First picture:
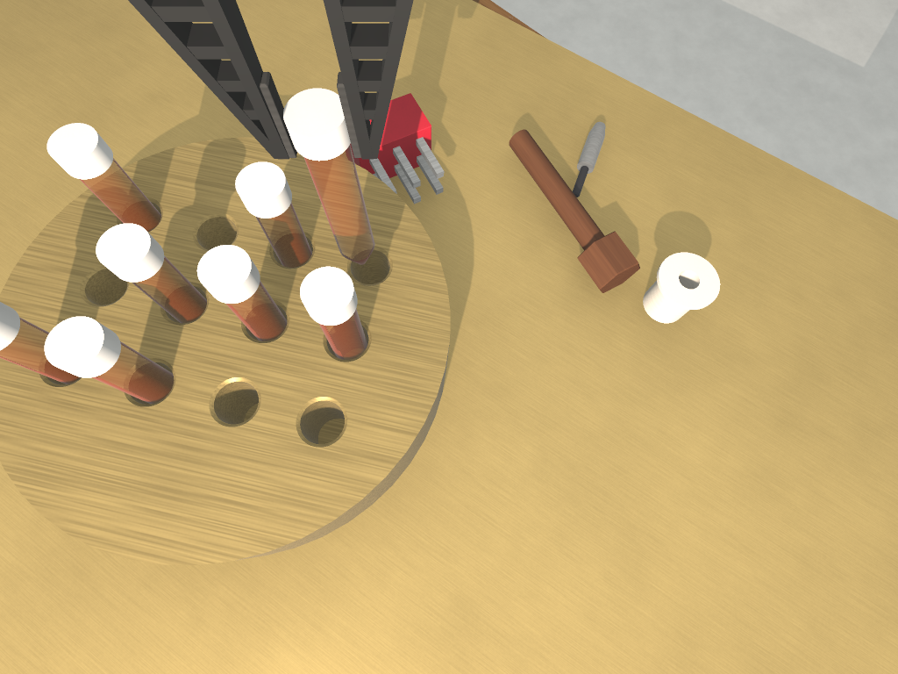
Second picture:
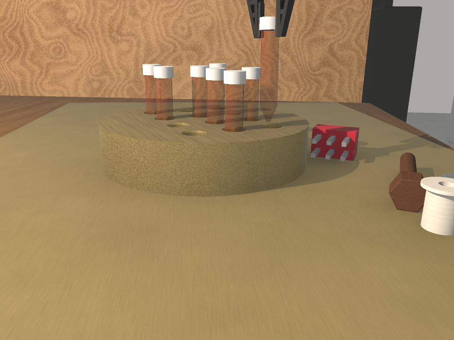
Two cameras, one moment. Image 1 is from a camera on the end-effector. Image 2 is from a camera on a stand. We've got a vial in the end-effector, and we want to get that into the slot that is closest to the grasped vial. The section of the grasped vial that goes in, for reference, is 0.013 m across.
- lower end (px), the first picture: [361, 261]
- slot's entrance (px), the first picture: [370, 265]
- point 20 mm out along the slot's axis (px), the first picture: [364, 238]
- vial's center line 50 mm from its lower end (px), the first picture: [334, 176]
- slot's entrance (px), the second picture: [270, 126]
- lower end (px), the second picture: [268, 121]
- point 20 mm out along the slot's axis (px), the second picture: [271, 99]
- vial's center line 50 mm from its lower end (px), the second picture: [269, 53]
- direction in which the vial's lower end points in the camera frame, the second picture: [0.00, 0.97, 0.26]
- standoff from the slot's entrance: 3 mm
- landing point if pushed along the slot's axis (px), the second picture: [268, 125]
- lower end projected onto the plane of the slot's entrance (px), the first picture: [362, 265]

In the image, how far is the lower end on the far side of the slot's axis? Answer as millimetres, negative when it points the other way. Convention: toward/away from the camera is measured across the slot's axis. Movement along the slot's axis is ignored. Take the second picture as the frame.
2

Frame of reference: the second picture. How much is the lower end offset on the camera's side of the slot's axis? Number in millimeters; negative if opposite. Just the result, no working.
-2

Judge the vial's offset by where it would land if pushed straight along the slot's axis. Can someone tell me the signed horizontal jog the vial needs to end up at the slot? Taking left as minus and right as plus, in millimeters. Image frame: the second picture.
+2 mm

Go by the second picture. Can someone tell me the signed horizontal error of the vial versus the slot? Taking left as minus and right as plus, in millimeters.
-2 mm

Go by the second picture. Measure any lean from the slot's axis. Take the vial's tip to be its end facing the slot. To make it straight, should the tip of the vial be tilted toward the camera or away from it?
The tip should be tilted 2° away from the camera.

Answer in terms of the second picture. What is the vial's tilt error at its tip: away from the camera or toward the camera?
The tip is off by 2° toward the camera.

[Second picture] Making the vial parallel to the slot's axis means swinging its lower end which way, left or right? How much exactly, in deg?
left, 1 degree
